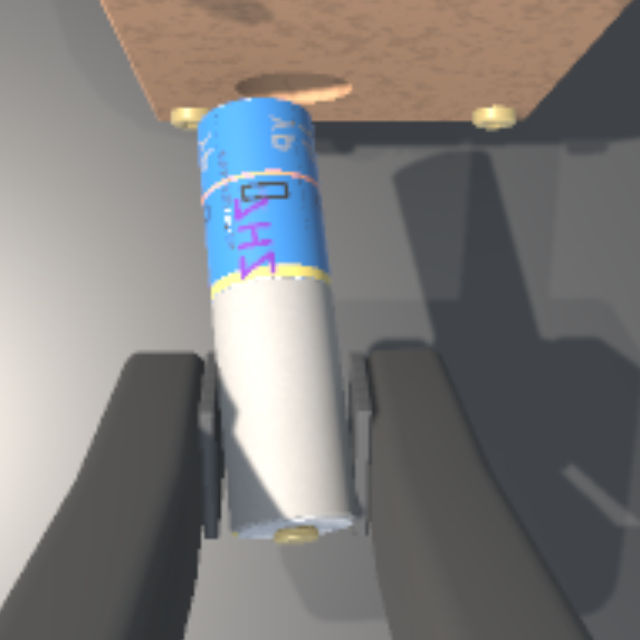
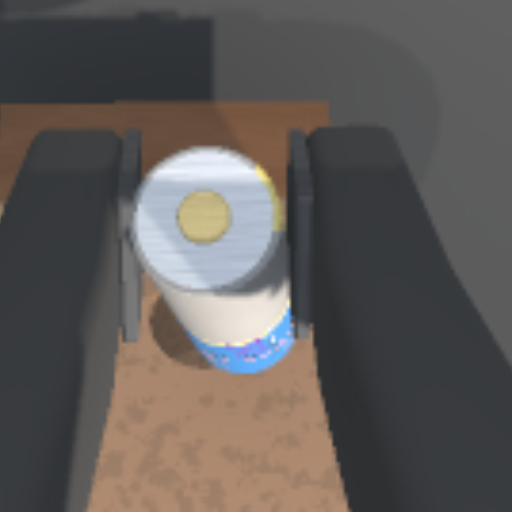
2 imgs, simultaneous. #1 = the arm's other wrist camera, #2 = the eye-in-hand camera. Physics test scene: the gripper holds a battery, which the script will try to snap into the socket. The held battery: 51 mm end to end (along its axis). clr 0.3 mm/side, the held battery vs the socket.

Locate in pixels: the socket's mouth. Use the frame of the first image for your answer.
[294, 88]
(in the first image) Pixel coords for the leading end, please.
[254, 124]
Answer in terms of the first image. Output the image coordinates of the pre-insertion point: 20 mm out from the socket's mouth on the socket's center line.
[295, 245]
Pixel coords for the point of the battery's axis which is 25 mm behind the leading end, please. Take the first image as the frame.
[273, 314]
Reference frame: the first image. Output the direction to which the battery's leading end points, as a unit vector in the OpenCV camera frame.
[-0.11, -0.94, 0.32]
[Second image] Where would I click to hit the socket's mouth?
[205, 315]
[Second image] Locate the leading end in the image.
[244, 317]
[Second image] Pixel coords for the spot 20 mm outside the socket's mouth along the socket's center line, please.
[204, 241]
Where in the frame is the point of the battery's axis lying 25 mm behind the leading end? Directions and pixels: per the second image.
[227, 276]
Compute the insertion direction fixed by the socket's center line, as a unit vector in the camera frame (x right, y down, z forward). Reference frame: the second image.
[-0.03, 0.59, 0.81]
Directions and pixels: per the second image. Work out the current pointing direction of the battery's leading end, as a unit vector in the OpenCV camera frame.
[0.06, 0.35, 0.93]
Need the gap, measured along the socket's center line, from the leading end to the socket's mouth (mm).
5
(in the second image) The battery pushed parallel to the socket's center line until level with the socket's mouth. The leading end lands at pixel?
[243, 335]
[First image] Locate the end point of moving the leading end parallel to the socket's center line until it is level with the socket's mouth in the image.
[254, 82]
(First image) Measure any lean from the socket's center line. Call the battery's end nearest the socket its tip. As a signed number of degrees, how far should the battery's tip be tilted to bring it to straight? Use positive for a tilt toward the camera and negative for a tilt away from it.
+15.3°
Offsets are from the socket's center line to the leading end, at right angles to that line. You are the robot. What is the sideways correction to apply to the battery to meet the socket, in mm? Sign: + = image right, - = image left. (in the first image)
+5 mm
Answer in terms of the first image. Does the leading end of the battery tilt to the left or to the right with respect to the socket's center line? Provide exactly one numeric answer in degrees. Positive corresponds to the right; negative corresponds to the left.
-5.1
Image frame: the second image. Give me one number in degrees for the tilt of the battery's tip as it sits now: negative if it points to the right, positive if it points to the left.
-5.0°
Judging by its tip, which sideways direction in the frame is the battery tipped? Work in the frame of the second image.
Right
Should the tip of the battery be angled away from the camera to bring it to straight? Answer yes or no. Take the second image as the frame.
no
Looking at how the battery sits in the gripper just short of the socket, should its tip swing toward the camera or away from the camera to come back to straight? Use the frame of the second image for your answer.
Its tip should swing 15.4° toward the camera.
